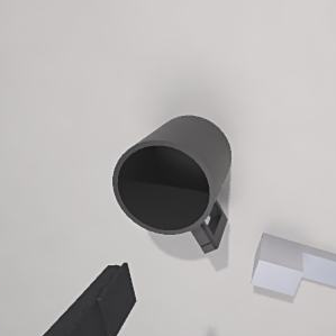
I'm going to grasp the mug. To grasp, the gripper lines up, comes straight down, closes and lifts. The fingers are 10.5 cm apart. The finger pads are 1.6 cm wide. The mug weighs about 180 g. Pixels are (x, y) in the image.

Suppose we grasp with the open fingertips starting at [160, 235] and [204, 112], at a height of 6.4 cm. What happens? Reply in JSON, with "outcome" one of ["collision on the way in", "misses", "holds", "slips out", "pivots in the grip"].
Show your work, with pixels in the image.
Way in: clear.
The fingers overlap it by 2.2 cm from their tips.
Width at the pads: 6.8 cm
Once gripped, the pads press on it head-on.
Weight: about 180 g
Center of mass: [186, 174], 0.5 cm horizontally from the middle of where it's gripped
The pads can hold that.
Answer: {"outcome": "holds"}
